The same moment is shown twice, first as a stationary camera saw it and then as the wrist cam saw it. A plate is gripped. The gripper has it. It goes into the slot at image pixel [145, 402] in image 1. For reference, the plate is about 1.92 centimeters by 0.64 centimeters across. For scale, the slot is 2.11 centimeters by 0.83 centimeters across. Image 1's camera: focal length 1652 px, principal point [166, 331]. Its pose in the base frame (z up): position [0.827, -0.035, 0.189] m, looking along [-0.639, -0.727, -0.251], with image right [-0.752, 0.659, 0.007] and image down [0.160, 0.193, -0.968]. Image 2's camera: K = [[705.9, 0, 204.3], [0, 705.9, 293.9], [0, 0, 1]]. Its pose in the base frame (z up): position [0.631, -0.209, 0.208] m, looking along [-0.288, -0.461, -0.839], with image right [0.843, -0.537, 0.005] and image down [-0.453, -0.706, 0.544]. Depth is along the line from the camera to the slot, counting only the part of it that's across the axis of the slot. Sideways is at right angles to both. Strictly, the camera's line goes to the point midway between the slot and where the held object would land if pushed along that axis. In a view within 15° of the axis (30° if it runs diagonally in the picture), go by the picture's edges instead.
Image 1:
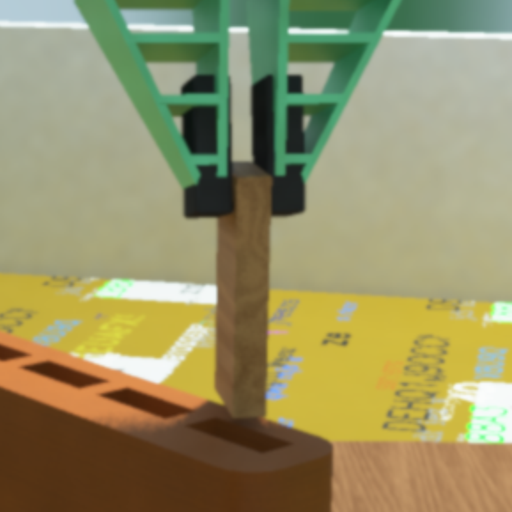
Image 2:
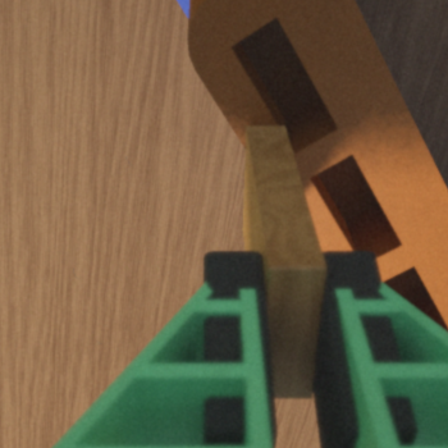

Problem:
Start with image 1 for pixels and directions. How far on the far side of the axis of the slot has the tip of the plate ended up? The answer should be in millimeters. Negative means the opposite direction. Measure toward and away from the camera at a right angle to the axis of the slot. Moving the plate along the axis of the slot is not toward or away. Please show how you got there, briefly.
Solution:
Image 1: tip at [239, 403], slot at [145, 402]
Image 2: tip at [262, 179], slot at [357, 212]
Let g be the gap along the axis, d the offset away from image 1's camera, and s the offset to the right in image 1
s ≈ 18.4 mm
In image 1 it looks 0.0 mm out along the axis: 0.96 g + 0.29 d - 0.01 s = 0.0
In image 2 it looks -12.5 mm across the axis (right is positive): -0.59 d - 0.81 s = -12.5
Solving: g = 1.4 mm, d = -4.1 mm
=> -4.1
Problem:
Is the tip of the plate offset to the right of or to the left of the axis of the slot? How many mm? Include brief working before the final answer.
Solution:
Tip at [239, 403], slot at [145, 402]
Gap along the axis ≈ 1.4 mm
Pushed straight in, it lands at [239, 409]
Its miss has a component of 93.9 px right
Scale that way ≈ 5.11 px/mm
Offset = 93.9 / 5.11 = 18.4 mm
=> Right, 18.4 mm
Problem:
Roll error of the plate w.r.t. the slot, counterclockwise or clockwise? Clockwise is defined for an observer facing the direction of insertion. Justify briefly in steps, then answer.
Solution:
Across its tip, its midline runs from [223, 403] to [255, 402]
Matched to the slot, that would run from [227, 406] to [251, 400]
So it's rolled about 33° clockwise
=> Clockwise
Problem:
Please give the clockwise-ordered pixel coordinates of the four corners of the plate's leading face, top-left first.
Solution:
[214, 389], [246, 388], [266, 417], [232, 418]
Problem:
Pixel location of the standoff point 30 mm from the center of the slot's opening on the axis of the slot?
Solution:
[146, 253]
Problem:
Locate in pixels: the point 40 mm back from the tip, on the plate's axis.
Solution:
[243, 199]
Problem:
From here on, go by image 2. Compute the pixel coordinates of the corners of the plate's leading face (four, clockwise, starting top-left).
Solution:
[246, 125], [284, 125], [278, 229], [242, 229]
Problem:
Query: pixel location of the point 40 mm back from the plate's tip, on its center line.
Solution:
[286, 309]
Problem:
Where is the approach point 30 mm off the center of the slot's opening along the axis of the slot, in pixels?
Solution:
[396, 305]
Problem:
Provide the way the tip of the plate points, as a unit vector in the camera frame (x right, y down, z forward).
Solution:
[-0.01, -0.54, 0.84]
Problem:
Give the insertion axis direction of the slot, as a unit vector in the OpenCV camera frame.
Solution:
[-0.01, -0.54, 0.84]
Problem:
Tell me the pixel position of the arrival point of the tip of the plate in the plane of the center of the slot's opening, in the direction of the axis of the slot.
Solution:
[262, 176]
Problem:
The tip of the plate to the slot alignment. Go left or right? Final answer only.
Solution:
Right
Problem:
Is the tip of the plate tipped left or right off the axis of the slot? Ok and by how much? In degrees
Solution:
0°
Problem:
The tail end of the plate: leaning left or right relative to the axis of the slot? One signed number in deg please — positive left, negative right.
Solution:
0
